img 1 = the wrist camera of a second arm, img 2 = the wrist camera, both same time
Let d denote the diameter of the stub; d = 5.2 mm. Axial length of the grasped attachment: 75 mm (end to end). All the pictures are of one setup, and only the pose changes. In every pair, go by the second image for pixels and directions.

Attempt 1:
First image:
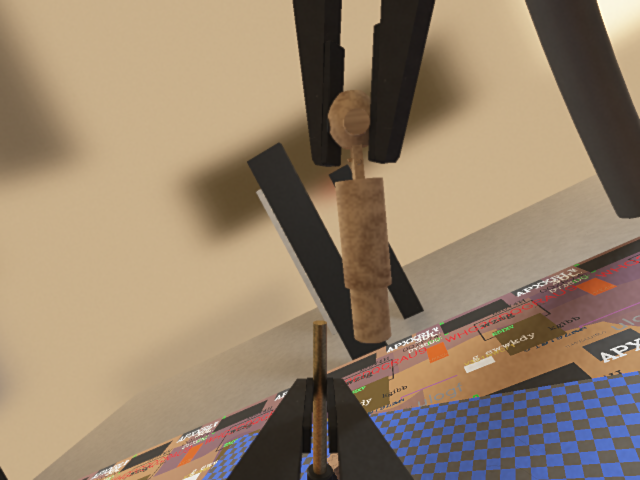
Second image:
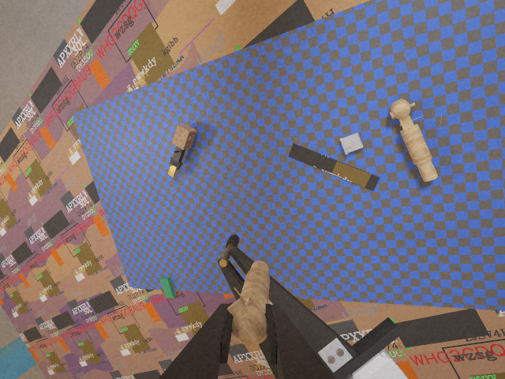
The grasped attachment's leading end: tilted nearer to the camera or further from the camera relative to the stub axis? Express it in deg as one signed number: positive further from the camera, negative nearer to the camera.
-5

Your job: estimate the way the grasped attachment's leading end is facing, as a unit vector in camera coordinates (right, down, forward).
[0.09, -0.08, 0.99]

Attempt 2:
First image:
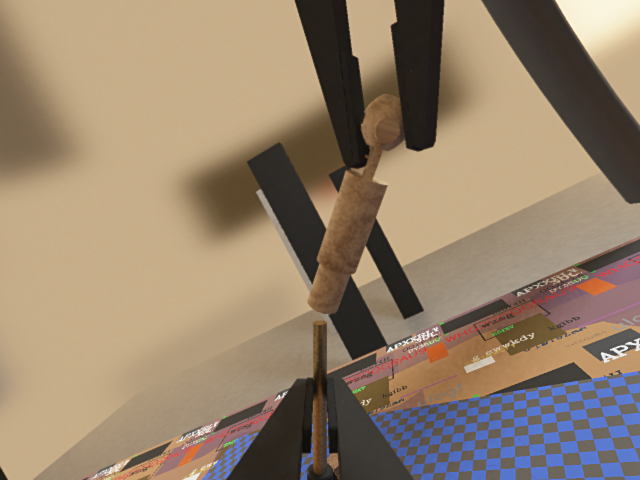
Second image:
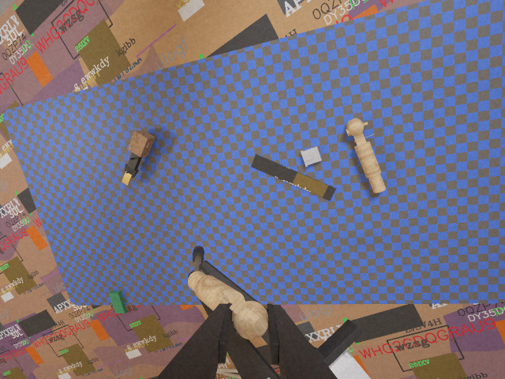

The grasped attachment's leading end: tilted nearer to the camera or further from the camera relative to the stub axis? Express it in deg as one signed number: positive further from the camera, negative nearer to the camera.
3

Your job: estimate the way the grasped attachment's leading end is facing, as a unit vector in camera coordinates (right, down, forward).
[-0.52, 0.01, 0.85]
